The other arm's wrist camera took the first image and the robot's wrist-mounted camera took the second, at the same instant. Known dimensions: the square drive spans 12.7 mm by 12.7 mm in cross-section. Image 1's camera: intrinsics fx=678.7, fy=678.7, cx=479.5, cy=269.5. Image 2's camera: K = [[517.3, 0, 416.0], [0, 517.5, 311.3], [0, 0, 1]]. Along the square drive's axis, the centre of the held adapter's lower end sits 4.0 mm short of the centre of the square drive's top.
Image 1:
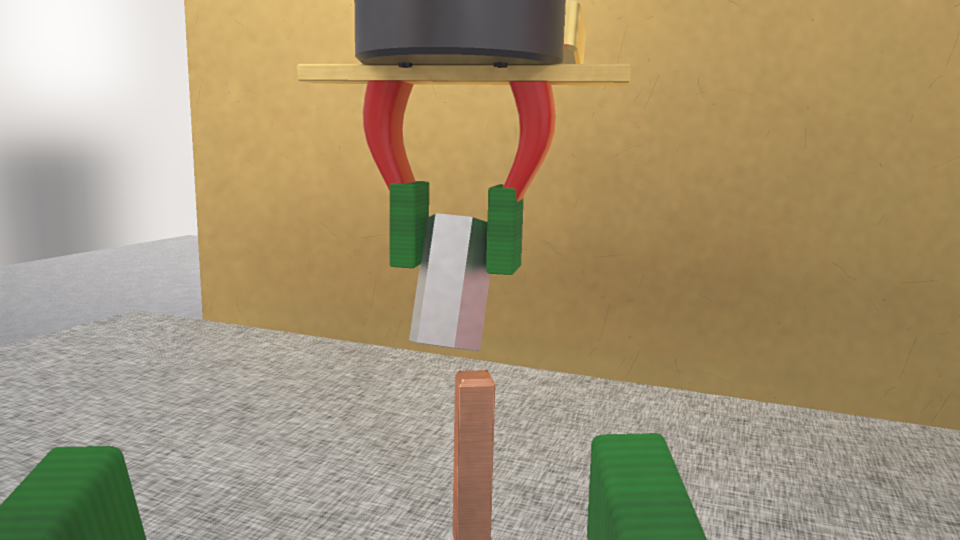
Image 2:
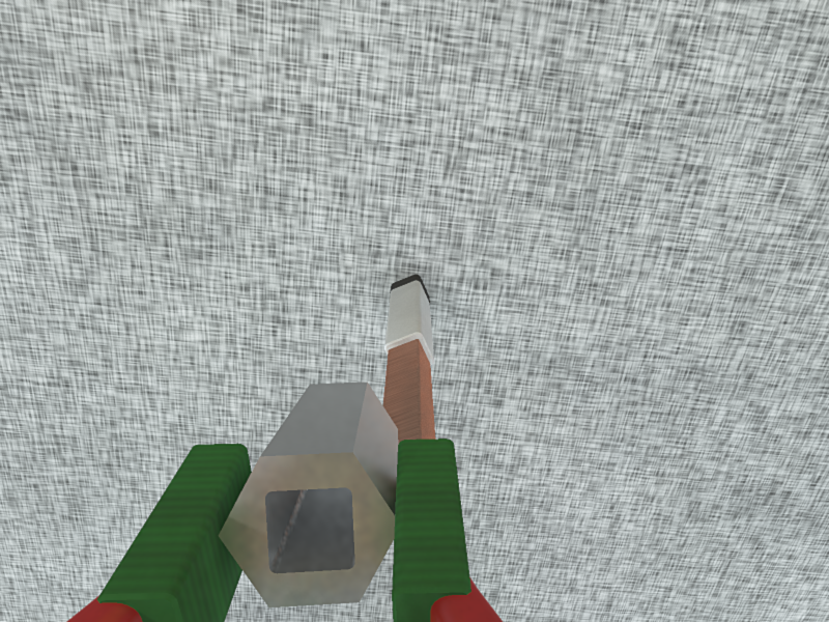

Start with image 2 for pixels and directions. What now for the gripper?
Swing the held adapter's tail end 18° away from the camera, pivoting on its leading end. Roll it 22° counterclockwise, as seen from its tail end. Move the held adapter 0.018 m right and 0.014 m away from the camera. Then guide it straight on.
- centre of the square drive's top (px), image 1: (474, 374)
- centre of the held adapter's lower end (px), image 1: (443, 346)
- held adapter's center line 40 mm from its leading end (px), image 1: (458, 241)
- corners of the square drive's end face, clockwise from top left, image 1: (458, 369), (487, 369), (492, 379), (461, 380)
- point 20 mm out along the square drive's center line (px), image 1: (476, 319)
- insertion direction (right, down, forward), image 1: [-0.02, 0.98, 0.19]
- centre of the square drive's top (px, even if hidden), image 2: (408, 471)
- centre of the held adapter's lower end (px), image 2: (340, 431)
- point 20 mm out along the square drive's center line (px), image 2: (407, 530)
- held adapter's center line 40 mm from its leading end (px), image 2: (317, 507)
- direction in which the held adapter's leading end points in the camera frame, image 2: [-0.05, -0.09, 0.99]
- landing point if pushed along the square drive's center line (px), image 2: (342, 421)
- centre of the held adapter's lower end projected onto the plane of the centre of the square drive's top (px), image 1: (443, 356)

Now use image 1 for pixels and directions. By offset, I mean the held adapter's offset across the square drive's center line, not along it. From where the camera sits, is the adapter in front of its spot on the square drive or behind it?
behind
